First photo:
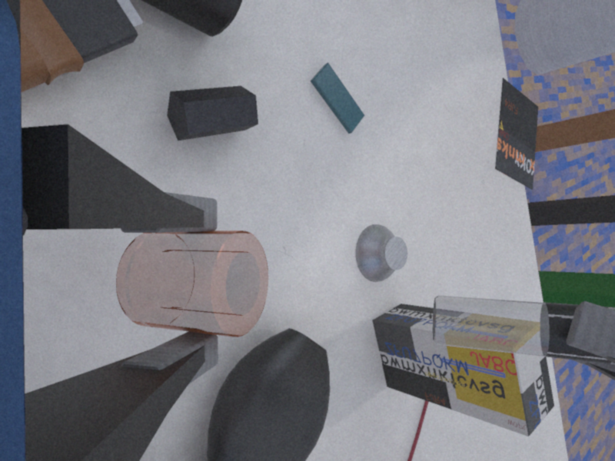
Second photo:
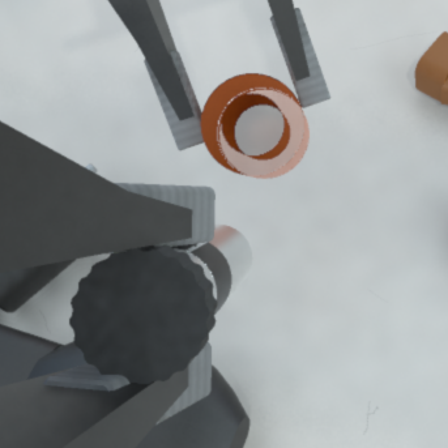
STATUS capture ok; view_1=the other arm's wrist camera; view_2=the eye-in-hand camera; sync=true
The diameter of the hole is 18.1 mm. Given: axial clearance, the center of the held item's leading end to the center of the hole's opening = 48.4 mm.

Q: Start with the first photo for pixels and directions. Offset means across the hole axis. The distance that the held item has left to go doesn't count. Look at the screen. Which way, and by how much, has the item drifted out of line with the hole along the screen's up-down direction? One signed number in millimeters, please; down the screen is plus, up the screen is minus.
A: +6.5 mm
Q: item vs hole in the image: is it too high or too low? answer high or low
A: low
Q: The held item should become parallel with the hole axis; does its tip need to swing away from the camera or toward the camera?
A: away
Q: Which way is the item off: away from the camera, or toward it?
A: away
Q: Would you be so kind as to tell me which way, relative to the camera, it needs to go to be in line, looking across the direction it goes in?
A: Toward the camera
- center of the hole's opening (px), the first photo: (243, 283)
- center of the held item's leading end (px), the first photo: (434, 319)
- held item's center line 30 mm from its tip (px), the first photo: (544, 329)
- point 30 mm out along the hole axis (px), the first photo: (344, 289)
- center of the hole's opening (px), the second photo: (252, 124)
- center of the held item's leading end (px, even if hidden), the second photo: (218, 257)
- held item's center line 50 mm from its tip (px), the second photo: (160, 301)
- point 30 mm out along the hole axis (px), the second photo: (237, 111)
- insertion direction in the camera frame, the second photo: [-0.05, 0.01, 1.00]
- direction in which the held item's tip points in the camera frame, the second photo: [-0.05, -0.03, 1.00]
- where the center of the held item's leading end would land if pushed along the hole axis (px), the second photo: (247, 243)
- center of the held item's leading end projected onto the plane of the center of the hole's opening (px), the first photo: (292, 307)
